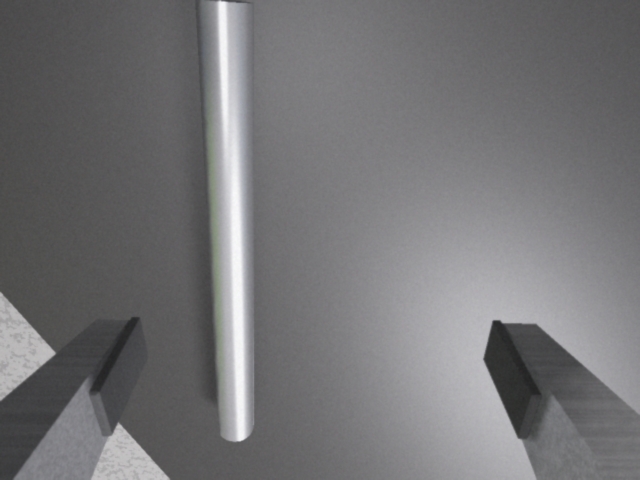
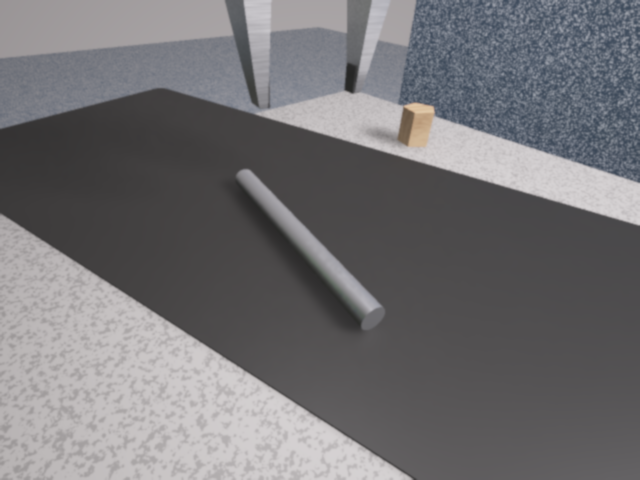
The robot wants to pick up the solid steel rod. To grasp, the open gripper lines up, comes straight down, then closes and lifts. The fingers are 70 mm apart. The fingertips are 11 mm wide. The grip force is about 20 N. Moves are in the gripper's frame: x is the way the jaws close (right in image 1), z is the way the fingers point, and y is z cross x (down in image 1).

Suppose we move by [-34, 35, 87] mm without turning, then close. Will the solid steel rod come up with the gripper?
Yes

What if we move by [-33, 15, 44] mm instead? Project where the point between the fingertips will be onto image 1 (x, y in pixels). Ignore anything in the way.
[208, 280]
